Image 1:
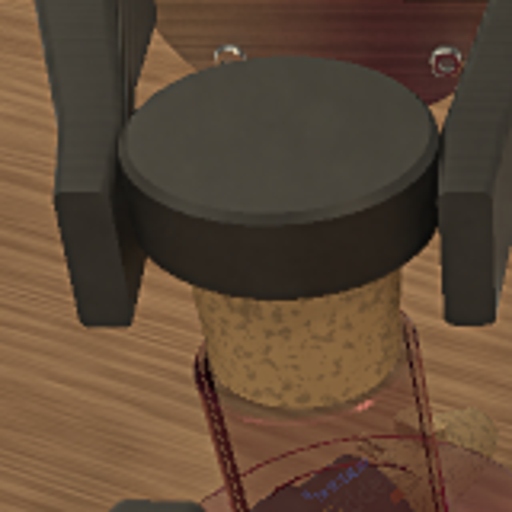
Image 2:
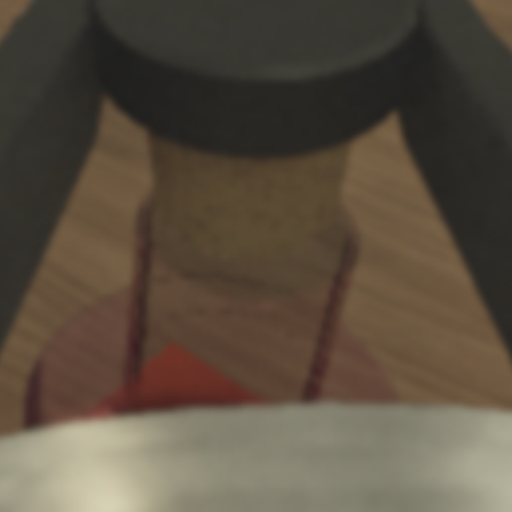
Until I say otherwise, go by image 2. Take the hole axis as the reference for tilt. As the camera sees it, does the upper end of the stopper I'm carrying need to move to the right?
Yes

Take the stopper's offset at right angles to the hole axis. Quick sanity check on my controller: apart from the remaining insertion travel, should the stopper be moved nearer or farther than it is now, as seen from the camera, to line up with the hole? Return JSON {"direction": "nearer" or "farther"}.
{"direction": "nearer"}

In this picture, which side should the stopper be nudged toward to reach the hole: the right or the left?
It should be nudged toward the right.

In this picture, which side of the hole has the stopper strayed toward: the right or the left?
It has strayed toward the left.
